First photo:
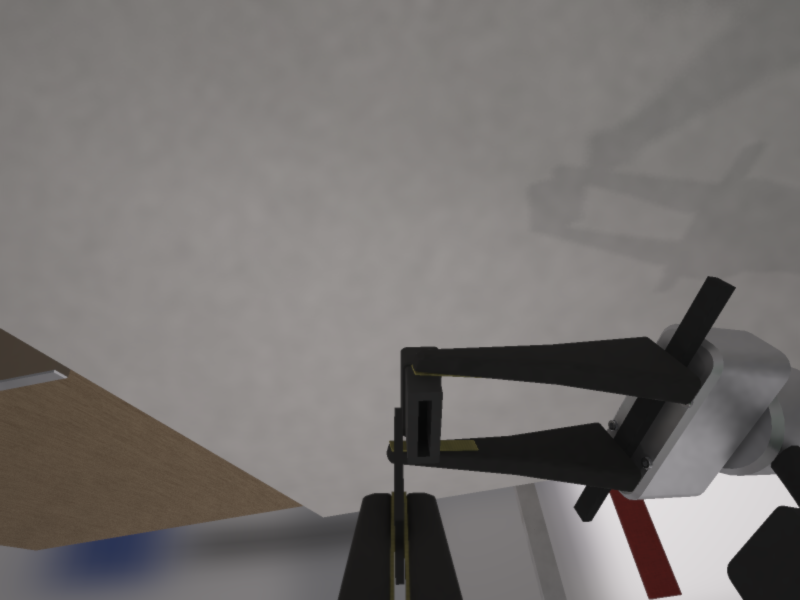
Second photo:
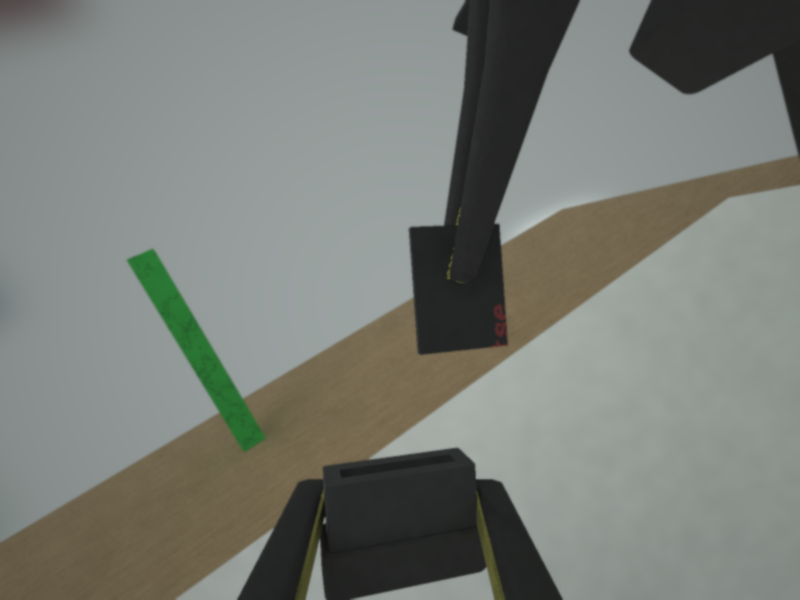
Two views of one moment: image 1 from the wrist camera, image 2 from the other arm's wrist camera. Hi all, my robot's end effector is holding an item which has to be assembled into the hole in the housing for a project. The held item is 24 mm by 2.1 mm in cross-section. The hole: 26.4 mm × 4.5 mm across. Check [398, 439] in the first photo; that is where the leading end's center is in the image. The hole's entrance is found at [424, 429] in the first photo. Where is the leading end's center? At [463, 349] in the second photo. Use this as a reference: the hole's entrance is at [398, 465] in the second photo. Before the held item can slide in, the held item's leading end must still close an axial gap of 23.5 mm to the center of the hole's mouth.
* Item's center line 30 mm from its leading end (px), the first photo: [399, 545]
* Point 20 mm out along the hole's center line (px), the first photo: [430, 478]
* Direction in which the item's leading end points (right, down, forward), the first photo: [-0.01, -0.51, 0.86]
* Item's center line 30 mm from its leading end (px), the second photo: [455, 233]
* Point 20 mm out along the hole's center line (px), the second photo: [394, 378]
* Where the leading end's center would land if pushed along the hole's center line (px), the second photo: [467, 440]
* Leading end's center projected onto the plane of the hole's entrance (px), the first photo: [395, 383]
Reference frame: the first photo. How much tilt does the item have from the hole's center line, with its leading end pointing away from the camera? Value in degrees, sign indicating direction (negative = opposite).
-1
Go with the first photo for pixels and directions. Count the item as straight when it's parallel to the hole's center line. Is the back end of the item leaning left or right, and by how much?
Left, 2°
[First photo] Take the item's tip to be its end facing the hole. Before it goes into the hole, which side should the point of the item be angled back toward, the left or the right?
It should be angled back toward the left.
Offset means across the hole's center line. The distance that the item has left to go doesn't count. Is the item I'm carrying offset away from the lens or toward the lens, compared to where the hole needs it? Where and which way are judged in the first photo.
It's offset toward the lens.
